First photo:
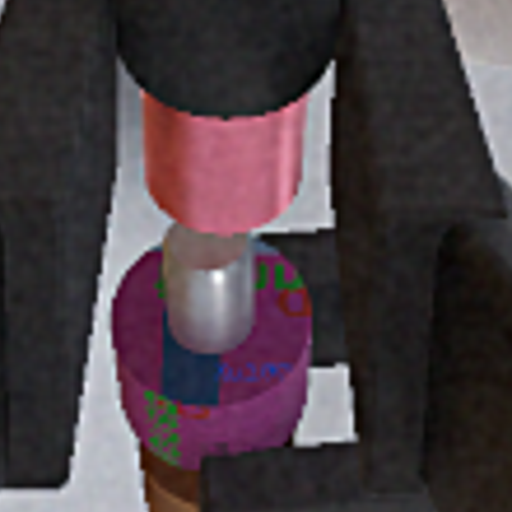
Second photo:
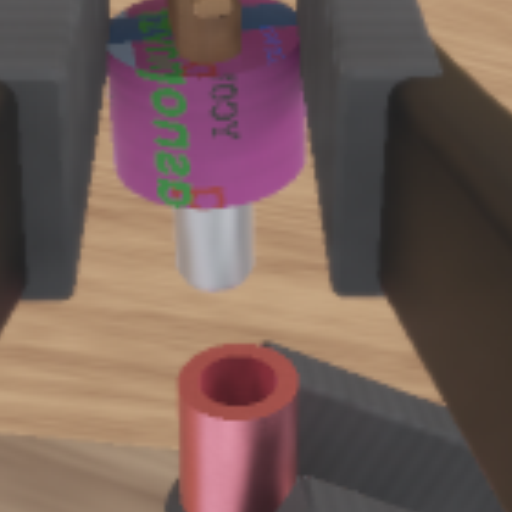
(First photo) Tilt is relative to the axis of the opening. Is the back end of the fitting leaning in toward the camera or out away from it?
away
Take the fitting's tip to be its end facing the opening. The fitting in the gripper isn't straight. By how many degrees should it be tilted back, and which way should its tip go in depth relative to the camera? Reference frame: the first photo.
2.1°, tip away from the camera
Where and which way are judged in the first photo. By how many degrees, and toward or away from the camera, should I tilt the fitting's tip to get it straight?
2.1 degrees, away from the camera.
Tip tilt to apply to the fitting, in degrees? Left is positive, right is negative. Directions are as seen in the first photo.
-1.7°
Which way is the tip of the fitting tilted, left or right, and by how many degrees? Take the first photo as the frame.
Left, 1.7 degrees
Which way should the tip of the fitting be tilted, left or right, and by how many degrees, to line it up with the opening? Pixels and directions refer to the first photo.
Right, 1.7 degrees
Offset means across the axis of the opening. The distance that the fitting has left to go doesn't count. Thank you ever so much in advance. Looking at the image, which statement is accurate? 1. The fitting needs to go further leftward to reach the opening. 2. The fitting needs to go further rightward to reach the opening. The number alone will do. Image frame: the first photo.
2
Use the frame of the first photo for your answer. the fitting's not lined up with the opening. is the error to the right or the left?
to the left
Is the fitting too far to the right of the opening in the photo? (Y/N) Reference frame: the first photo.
N
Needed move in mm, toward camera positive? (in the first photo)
1.9 mm
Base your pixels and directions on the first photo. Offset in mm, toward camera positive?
-1.9 mm
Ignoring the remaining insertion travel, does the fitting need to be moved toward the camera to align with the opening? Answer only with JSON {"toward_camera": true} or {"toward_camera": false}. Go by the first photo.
{"toward_camera": true}
